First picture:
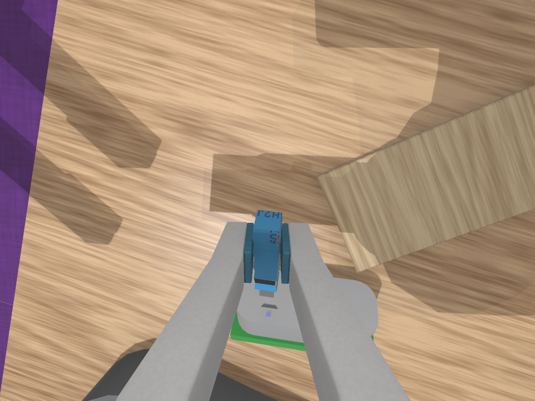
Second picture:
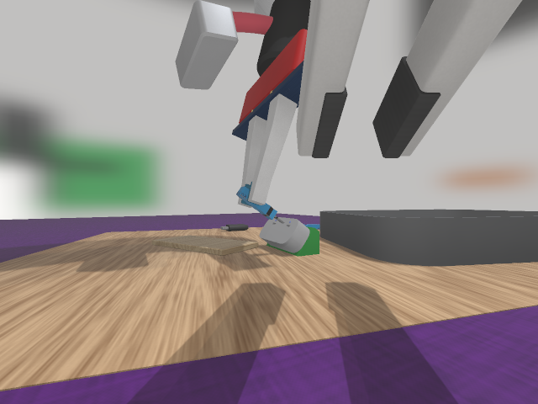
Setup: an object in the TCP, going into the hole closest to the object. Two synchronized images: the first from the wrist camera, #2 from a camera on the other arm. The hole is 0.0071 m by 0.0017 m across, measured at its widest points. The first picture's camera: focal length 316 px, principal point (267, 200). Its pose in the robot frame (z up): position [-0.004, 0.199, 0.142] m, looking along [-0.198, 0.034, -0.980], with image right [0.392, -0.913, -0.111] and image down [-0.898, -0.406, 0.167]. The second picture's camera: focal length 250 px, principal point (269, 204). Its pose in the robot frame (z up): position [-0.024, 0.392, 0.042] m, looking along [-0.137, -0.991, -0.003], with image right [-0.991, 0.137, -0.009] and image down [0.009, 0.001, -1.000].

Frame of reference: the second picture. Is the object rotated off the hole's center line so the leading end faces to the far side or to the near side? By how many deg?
1 degree to the far side

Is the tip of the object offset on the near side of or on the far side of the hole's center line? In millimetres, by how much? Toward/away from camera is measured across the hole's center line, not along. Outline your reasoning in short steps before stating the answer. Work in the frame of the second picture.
The second picture: leading end at (282, 222), hole at (287, 225)
The first picture: leading end at (266, 295), hole at (269, 305)
Let g be the gap along the axis, d the offset away from the second picture's camera, and s the offset downward in the second picture
s ≈ 0.9 mm
In the second picture it looks 4.7 mm out along the axis: 0.89 g + 0.45 d = 4.7
In the first picture it looks -1.2 mm across the axis (right is positive): 0.94 d + 0.35 s = -1.2
Solving: g = 6.1 mm, d = -1.6 mm
So: 1.6 mm to the near side

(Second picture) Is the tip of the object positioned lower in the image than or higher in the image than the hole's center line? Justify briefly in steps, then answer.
Leading end at (282, 222), hole at (287, 225)
Gap along the axis ≈ 6.1 mm
Pushed straight in, it lands at (288, 227)
Its miss has a component of 1.0 px toward the bottom of the picture
Scale that way ≈ 1.19 px/mm
Offset = 1.0 / 1.19 = 0.8 mm
So: Lower

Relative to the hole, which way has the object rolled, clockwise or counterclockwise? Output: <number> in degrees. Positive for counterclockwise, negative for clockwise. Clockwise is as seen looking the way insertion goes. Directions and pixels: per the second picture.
0
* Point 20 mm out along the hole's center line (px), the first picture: (270, 281)
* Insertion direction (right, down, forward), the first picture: [-0.01, 0.68, 0.73]
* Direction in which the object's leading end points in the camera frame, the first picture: [-0.01, 0.70, 0.71]
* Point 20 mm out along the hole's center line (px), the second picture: (270, 211)
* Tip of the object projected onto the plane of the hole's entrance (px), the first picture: (266, 302)

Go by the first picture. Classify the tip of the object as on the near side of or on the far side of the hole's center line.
Far side

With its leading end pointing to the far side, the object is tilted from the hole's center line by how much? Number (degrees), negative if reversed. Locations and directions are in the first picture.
-1

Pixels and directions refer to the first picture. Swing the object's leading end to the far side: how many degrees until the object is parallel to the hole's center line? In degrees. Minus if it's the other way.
1
